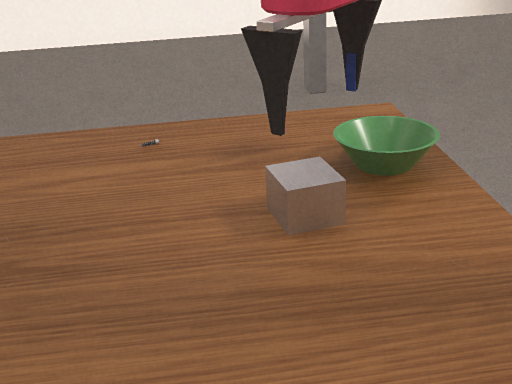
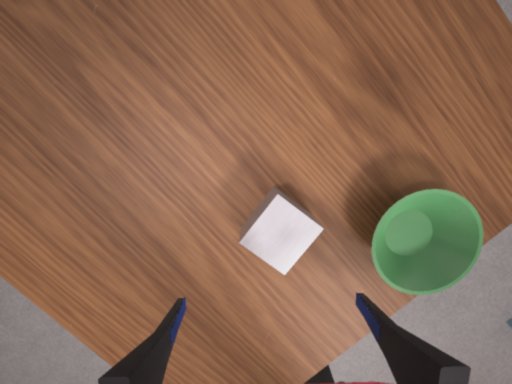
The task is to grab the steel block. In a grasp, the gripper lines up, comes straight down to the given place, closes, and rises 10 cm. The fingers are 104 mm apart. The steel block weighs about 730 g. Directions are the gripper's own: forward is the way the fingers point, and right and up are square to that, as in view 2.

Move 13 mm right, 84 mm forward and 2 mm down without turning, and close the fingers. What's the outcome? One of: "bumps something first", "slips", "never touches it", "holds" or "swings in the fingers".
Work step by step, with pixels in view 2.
Open fingertips: (222, 248) and (333, 246)
Their height above the table: 12 mm
Way in: clear.
The fingers overlap it by 26 mm from their tips.
They meet a corner or a slope.
That's too steep for friction to hold.
Answer: slips

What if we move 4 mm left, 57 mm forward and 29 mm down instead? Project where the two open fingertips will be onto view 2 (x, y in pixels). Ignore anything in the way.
(199, 292) and (322, 289)

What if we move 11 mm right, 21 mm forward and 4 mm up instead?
(209, 279) and (360, 275)

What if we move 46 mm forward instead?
(200, 267) and (332, 263)
